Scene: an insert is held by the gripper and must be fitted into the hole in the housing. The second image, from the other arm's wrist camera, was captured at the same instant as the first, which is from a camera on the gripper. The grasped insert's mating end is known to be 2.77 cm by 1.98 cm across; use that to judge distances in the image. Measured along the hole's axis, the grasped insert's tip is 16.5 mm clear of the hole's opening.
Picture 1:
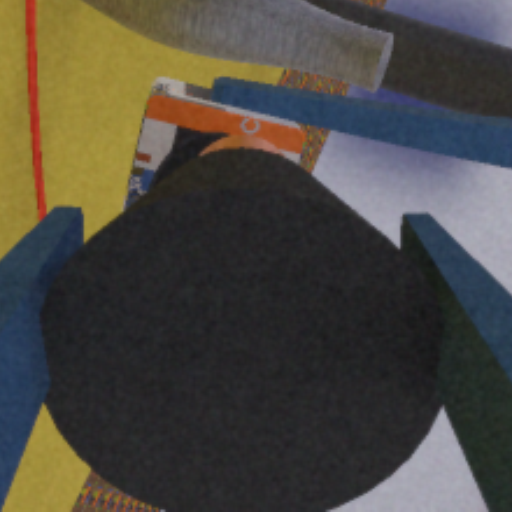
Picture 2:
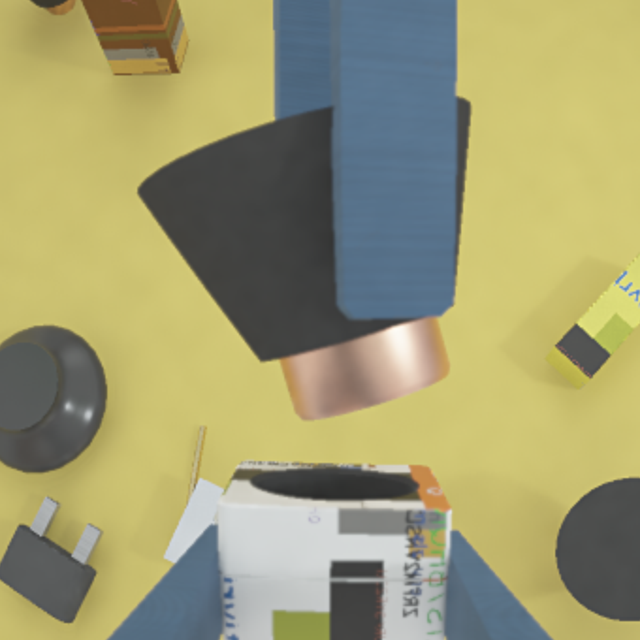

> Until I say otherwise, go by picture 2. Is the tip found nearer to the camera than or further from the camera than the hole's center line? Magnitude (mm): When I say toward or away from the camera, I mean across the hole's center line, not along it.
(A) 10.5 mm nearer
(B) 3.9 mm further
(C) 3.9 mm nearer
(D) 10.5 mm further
C
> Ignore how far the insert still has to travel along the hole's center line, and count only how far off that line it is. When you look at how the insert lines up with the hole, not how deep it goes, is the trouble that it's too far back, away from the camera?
No
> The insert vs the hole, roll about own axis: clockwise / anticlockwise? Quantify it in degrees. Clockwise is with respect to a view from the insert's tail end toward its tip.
anticlockwise, 13.5°
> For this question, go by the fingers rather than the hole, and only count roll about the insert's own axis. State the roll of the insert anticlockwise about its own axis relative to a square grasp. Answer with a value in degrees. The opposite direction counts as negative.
0.0
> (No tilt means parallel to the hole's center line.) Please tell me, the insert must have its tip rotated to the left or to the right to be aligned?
To the left.
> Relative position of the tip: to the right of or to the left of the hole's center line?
right
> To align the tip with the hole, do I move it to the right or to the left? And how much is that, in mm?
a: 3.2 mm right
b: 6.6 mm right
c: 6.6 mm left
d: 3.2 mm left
c
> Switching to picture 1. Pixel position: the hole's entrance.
x=205, y=211
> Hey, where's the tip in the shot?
x=242, y=205
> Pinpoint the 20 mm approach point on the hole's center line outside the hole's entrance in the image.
x=209, y=243
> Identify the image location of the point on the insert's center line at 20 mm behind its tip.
x=242, y=279
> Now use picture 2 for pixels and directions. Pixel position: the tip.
x=375, y=395
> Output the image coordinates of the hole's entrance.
x=334, y=483
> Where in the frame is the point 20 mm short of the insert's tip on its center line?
x=342, y=280
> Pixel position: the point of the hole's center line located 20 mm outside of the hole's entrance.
x=337, y=370
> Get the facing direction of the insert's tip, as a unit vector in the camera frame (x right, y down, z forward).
[0.27, 0.96, 0.07]
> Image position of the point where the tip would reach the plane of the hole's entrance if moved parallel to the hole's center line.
x=372, y=490
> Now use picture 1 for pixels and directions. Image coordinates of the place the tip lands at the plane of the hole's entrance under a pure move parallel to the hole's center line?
x=235, y=182
